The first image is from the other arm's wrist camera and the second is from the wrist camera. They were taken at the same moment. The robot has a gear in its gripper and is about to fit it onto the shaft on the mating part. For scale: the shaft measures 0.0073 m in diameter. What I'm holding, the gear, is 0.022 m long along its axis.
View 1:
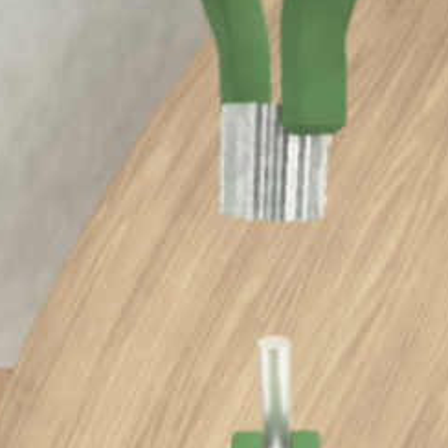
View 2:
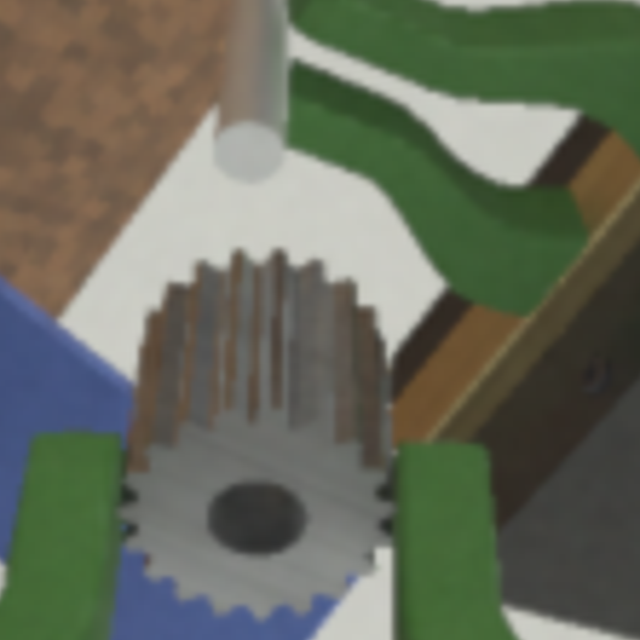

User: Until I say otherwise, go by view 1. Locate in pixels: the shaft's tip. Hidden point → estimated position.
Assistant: [273, 342]

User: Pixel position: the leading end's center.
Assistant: [272, 212]

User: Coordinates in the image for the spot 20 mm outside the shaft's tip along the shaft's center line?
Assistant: [271, 257]

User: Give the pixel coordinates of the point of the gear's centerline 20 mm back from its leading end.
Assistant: [276, 115]

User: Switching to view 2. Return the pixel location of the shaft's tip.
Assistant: [248, 153]

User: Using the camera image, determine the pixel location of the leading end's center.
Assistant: [263, 351]

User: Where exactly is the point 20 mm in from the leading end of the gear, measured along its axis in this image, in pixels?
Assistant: [257, 501]

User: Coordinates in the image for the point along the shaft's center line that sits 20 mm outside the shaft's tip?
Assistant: [238, 271]

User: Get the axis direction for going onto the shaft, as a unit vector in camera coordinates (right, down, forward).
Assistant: [0.02, -0.66, 0.75]

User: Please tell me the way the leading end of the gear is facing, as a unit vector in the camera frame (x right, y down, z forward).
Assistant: [0.00, -0.62, 0.79]

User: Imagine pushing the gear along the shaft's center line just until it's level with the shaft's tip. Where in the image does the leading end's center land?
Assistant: [274, 160]

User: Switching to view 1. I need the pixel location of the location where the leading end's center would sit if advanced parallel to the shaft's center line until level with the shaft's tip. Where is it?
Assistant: [275, 347]

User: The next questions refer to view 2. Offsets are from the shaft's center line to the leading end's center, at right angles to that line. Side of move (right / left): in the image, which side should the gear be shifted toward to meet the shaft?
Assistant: Left

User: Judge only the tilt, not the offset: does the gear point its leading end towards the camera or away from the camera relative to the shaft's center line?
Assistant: away
